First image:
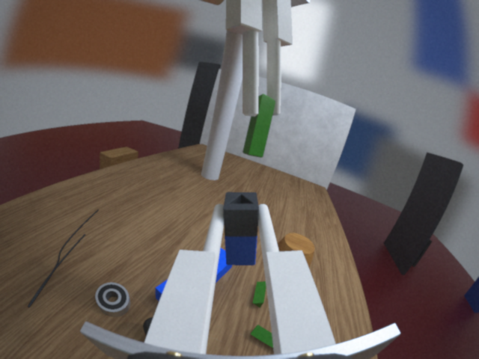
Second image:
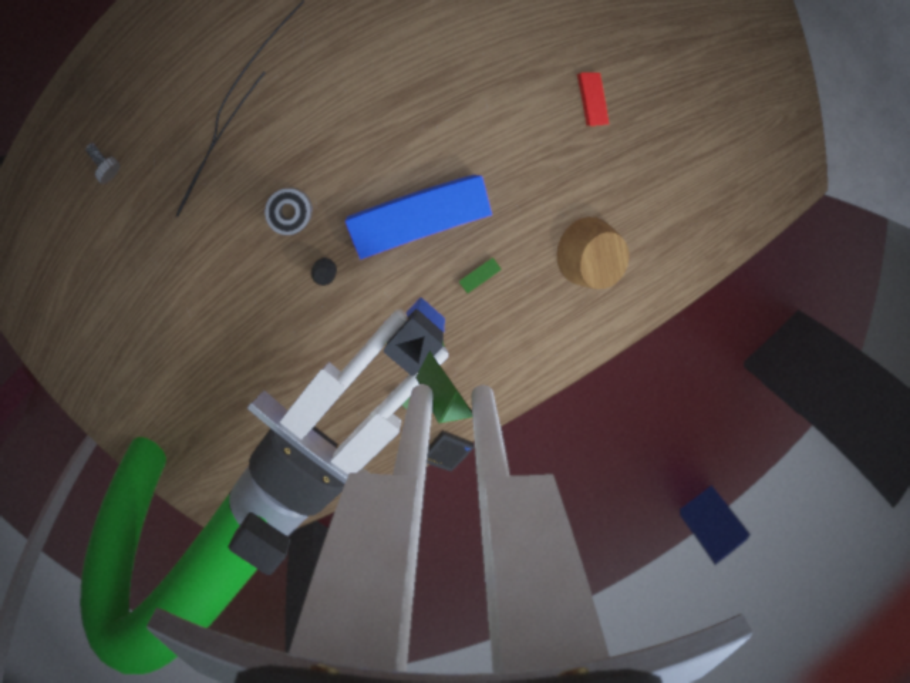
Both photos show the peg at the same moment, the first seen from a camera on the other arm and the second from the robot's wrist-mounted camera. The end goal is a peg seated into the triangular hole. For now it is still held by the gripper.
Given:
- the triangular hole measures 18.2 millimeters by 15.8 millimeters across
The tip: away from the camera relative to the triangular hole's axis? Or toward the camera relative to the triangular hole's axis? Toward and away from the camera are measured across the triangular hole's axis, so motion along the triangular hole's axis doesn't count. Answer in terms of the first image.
Away

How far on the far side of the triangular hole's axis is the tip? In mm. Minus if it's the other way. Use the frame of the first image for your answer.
10.6

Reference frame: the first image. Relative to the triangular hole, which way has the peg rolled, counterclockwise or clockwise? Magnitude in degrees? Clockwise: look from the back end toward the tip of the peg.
Counterclockwise, 44°

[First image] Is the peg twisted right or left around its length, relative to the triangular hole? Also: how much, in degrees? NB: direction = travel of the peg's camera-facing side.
Right, 44°

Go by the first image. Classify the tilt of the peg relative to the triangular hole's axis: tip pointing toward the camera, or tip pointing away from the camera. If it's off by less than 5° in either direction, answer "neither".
Toward

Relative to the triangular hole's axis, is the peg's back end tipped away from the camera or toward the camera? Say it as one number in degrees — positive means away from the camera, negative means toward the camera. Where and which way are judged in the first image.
12

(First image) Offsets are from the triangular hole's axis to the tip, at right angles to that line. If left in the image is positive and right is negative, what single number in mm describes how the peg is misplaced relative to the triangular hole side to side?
-7.0 mm

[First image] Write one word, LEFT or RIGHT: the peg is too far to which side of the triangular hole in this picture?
RIGHT

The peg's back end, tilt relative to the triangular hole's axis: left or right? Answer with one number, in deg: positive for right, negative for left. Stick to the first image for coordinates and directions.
12
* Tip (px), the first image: (251, 155)
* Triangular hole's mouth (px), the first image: (241, 200)
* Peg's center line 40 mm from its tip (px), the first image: (263, 103)
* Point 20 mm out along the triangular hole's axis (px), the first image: (241, 175)
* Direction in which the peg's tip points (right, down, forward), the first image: [-0.22, 0.96, 0.17]
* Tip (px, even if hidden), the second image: (430, 366)
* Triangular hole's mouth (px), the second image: (412, 348)
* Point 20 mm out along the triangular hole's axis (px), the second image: (408, 362)
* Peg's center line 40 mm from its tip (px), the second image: (453, 404)
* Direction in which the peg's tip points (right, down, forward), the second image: [-0.30, -0.33, 0.89]
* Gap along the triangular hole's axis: 31.7 mm
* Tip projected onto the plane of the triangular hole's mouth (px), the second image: (433, 344)
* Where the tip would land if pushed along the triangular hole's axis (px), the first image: (250, 194)
